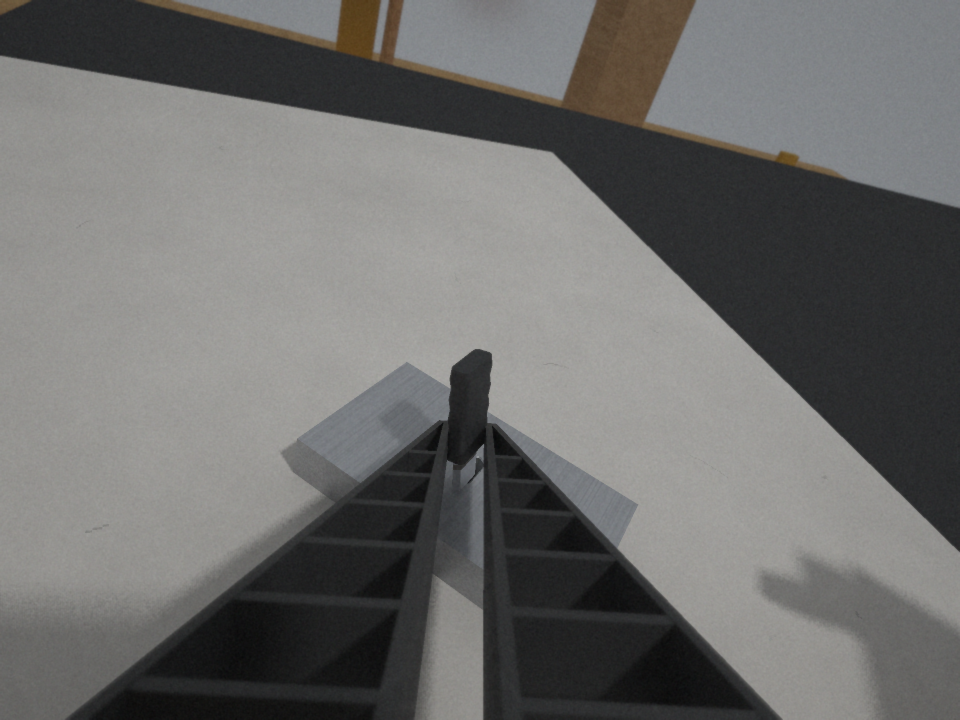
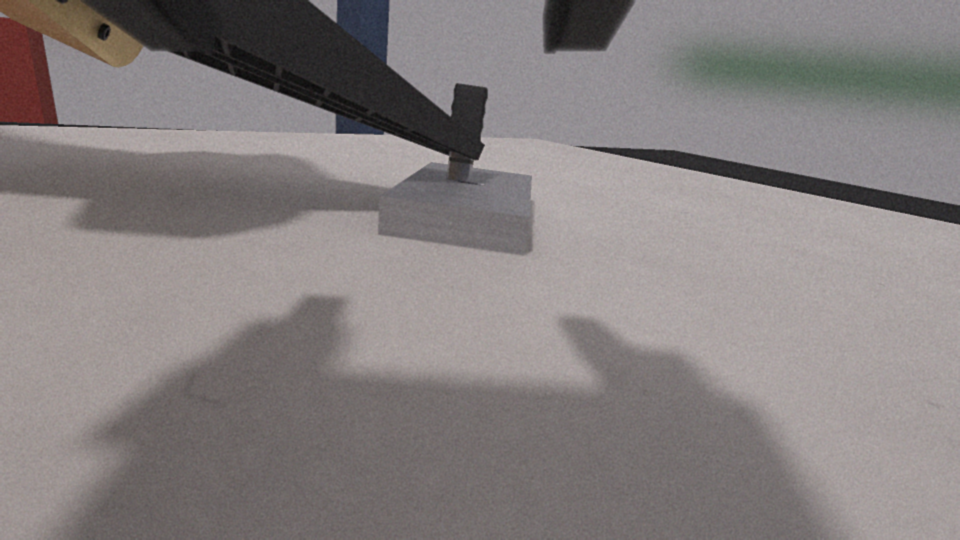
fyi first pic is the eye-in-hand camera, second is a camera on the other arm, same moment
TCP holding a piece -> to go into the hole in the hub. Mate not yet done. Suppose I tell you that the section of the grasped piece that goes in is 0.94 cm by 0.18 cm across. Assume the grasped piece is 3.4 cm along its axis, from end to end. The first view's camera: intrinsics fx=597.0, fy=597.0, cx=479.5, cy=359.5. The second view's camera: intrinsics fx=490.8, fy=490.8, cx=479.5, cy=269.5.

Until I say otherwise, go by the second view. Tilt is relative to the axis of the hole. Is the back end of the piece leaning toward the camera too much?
No

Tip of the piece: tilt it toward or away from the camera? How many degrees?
Away, 14°

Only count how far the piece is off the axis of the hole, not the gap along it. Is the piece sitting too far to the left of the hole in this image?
Yes

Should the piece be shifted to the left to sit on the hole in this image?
No

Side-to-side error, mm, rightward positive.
-4.9 mm

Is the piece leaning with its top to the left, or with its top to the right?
Top to the right
